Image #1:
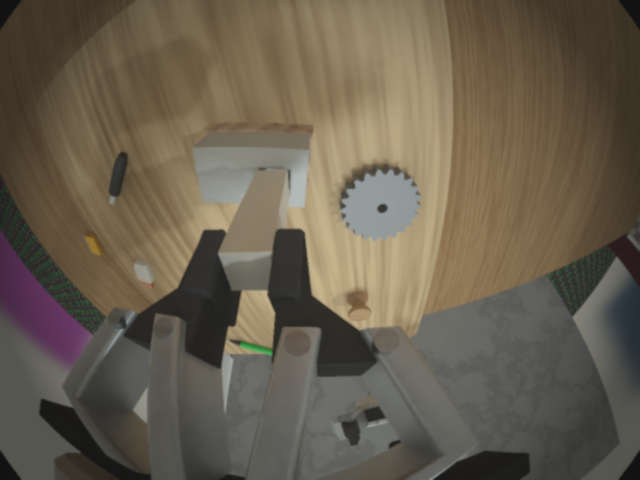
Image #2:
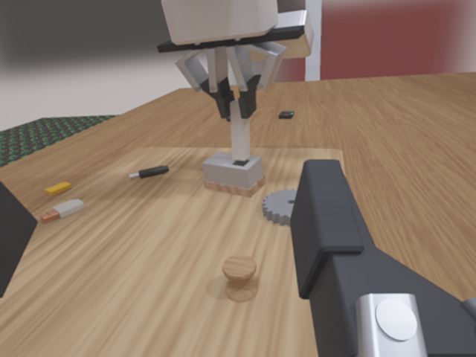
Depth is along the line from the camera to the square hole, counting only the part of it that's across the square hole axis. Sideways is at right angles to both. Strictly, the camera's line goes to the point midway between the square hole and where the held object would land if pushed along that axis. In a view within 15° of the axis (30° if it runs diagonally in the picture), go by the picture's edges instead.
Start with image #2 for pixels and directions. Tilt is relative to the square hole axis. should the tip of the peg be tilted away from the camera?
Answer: yes

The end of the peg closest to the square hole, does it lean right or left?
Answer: It leans left.

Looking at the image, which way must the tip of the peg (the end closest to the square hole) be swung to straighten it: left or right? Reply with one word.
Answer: right

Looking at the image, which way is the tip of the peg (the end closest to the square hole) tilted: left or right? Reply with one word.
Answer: left

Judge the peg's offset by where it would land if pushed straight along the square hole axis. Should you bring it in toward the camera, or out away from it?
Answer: In toward the camera

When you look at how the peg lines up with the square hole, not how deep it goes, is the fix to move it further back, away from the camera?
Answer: No

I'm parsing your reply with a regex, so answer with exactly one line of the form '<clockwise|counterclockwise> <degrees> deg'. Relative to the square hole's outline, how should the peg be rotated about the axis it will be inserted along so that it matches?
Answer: clockwise 6 deg

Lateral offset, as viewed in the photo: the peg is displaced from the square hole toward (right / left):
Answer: Right

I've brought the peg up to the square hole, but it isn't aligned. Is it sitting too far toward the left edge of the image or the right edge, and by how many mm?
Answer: The right edge, 0.8 mm

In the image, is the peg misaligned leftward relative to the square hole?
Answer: No
